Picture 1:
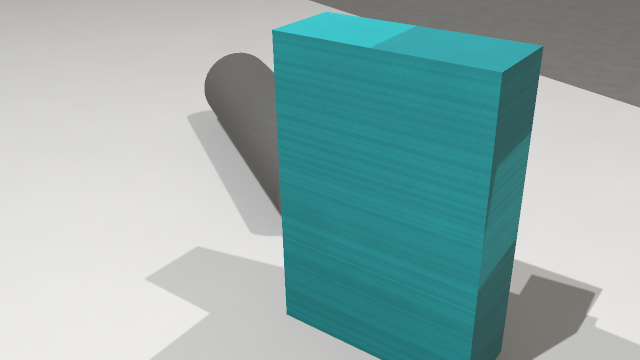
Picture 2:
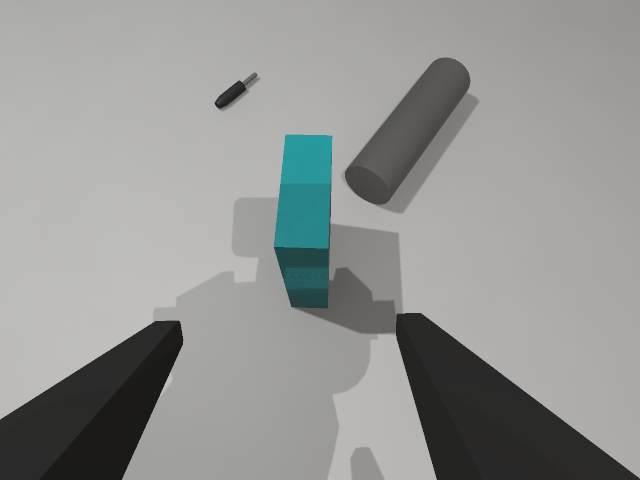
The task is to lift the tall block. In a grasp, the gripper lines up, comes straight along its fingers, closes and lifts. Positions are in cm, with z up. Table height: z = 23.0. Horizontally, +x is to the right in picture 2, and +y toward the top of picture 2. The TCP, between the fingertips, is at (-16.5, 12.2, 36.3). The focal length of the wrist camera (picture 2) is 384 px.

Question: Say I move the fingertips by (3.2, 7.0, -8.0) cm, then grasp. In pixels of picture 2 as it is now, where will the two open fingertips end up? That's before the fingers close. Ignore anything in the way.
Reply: (307, 237) and (419, 233)

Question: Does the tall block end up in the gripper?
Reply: No.
